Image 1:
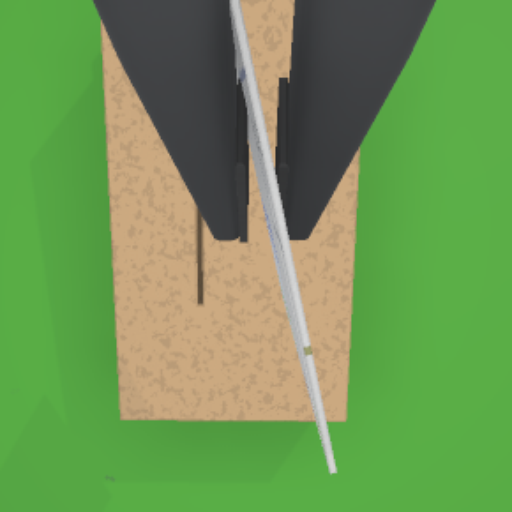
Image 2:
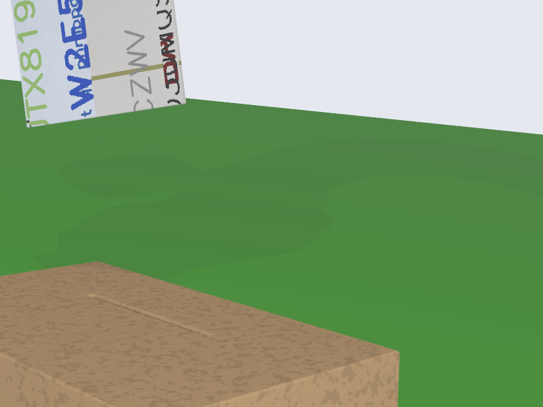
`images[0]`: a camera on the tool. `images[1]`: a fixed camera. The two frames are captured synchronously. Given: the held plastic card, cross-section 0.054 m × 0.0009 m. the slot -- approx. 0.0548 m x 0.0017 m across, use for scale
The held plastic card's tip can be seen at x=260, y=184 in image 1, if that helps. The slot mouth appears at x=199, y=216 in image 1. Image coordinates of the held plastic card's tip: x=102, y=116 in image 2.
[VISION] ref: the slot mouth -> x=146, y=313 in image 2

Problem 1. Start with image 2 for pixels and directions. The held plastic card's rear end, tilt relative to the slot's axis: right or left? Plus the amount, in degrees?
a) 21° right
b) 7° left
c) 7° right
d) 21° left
b
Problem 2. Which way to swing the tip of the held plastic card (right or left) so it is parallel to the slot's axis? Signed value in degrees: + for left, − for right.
7
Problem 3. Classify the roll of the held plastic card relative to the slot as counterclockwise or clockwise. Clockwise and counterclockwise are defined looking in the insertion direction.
Counterclockwise
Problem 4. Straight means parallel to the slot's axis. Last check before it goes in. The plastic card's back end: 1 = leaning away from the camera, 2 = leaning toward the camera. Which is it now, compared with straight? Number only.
1
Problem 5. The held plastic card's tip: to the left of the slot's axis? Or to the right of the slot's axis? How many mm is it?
Left, 11.4 mm
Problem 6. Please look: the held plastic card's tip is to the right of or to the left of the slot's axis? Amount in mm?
Left, 11.4 mm
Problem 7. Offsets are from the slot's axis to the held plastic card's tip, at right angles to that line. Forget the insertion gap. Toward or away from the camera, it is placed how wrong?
Too much toward the camera
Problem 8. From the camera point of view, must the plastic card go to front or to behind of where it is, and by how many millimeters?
To behind, 15.4 mm
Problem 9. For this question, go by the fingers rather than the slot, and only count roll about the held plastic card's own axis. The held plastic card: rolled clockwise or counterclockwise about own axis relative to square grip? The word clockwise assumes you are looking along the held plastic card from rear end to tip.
Counterclockwise
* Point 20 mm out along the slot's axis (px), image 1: x=193, y=215
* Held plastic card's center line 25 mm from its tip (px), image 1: x=265, y=198
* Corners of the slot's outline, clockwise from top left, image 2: x=90, y=295, x=95, y=294, x=209, y=333, x=204, y=334
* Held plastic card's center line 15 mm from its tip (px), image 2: x=94, y=57
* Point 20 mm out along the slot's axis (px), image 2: x=146, y=242
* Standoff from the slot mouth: 55.9 mm
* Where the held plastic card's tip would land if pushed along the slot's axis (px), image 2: x=103, y=329
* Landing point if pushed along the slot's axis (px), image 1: x=257, y=195
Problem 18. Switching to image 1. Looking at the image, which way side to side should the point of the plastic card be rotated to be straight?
Right
